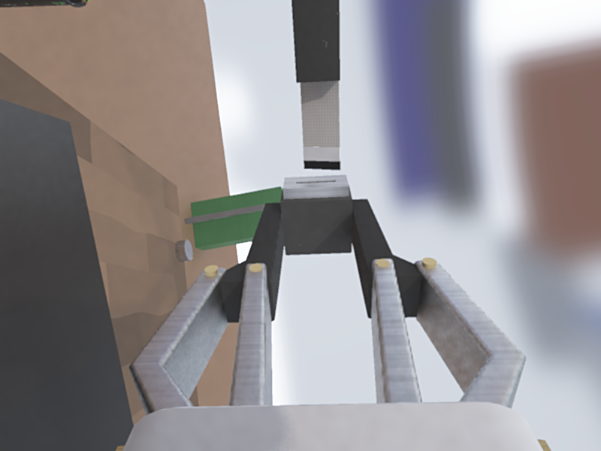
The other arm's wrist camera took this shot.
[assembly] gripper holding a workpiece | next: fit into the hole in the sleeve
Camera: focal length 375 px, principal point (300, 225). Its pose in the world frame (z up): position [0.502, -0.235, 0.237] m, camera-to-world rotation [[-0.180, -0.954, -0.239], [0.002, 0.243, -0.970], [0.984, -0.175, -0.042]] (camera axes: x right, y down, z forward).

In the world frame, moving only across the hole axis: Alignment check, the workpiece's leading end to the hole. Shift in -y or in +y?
+y
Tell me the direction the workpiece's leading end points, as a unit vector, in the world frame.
[-0.99, -0.10, -0.13]
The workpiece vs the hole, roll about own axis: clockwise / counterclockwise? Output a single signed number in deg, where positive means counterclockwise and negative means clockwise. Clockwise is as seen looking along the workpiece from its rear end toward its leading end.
-23.4
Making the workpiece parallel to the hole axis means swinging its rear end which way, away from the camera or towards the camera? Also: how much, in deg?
10.7° towards
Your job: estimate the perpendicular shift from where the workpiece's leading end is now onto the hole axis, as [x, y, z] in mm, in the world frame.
[-0.3, 2.4, -3.3]
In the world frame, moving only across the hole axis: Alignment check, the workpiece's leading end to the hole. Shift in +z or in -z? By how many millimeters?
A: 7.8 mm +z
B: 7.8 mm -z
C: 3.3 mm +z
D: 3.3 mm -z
D
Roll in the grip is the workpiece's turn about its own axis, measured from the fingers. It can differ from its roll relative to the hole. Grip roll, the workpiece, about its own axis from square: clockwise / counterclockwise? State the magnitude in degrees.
20.9° clockwise
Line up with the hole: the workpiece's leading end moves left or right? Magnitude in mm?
3.1 mm left
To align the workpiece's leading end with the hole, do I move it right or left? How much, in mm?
3.1 mm left
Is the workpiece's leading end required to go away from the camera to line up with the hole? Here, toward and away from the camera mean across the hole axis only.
No
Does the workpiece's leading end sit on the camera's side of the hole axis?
No
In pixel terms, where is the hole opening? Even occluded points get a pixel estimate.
(315, 181)
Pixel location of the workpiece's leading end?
(322, 169)
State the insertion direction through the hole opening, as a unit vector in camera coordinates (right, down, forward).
[0.06, 0.86, 0.50]
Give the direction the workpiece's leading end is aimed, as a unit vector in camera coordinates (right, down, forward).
[0.05, 0.94, 0.34]
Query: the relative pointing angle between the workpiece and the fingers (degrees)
6.2
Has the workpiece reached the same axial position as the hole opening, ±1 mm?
No
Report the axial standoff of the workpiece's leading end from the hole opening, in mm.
4.6
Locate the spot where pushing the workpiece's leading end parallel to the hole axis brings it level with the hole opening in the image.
(322, 178)
